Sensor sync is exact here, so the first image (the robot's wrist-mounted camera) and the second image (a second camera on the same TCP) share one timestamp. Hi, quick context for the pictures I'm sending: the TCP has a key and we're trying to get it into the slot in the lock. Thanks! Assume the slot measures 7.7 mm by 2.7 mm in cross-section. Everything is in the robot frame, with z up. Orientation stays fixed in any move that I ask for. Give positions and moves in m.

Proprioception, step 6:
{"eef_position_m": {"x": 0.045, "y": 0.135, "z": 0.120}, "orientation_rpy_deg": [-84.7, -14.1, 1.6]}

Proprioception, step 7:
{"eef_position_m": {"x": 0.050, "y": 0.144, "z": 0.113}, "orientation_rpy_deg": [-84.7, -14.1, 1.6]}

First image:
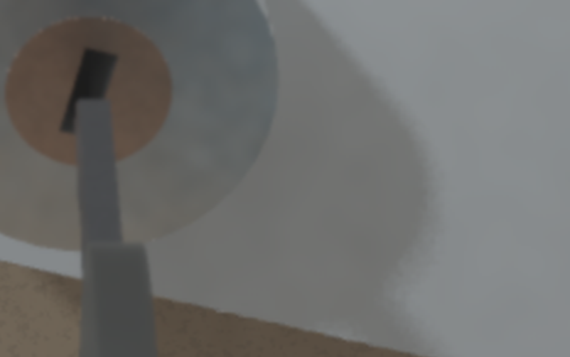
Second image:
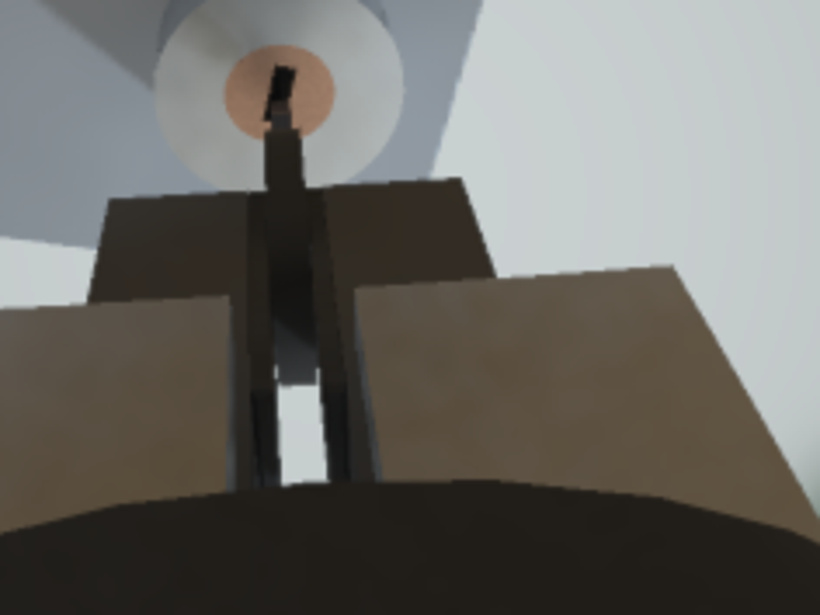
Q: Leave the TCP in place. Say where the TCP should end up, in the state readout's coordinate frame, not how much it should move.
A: {"x": 0.050, "y": 0.144, "z": 0.113}
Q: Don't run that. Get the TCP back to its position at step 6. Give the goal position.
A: {"x": 0.045, "y": 0.135, "z": 0.120}
